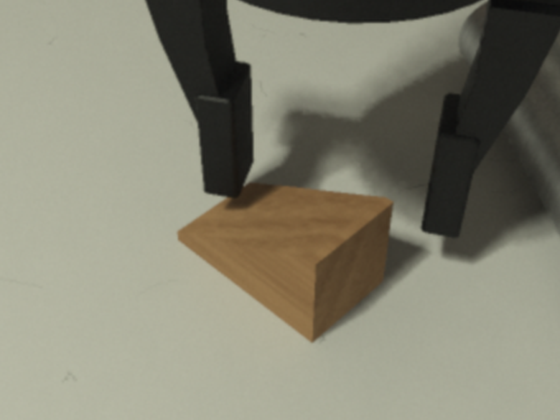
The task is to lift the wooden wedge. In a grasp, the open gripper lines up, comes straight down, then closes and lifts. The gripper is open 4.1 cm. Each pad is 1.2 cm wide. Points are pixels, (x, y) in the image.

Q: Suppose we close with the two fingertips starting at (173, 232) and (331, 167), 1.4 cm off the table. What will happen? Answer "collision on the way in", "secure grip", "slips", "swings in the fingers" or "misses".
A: slips
